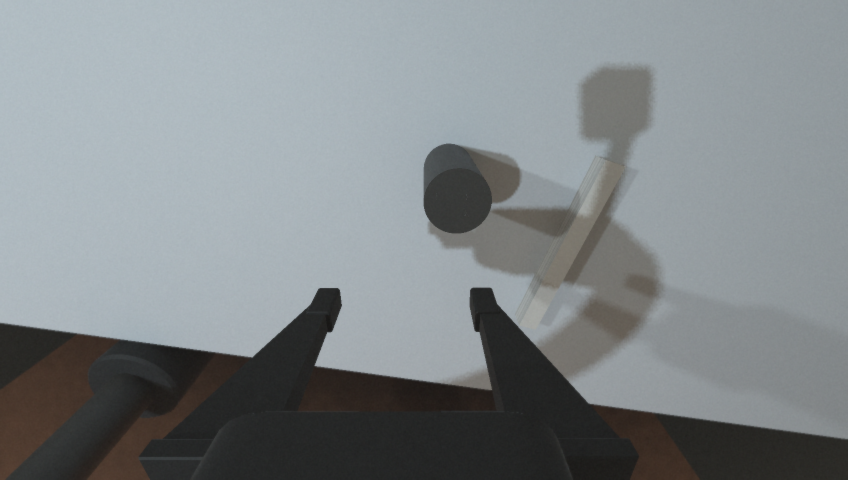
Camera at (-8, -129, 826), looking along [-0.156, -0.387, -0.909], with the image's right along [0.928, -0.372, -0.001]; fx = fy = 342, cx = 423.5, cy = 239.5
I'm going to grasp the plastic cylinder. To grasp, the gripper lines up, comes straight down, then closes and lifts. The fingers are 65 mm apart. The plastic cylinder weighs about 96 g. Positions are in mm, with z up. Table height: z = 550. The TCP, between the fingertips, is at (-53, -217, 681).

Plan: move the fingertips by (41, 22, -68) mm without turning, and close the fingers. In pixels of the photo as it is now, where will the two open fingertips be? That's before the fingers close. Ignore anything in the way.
(405, 190) and (506, 189)

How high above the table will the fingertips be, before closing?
63 mm

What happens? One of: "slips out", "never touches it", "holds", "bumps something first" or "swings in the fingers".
holds
